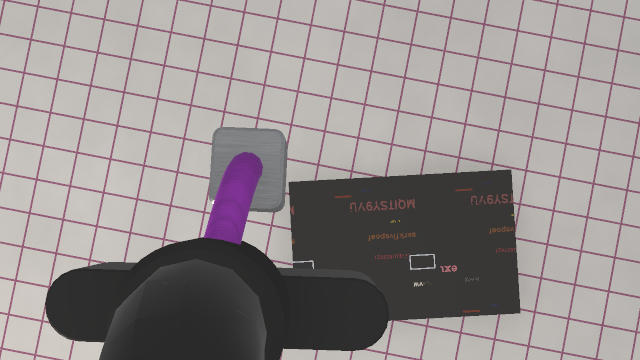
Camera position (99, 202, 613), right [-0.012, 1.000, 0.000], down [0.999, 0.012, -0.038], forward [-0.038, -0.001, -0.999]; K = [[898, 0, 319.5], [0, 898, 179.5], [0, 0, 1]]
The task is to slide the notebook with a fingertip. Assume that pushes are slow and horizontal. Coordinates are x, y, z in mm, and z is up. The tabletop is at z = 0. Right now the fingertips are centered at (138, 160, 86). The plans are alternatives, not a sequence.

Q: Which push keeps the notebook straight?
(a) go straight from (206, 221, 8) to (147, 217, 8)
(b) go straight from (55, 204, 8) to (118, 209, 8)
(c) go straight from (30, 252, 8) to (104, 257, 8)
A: (c)
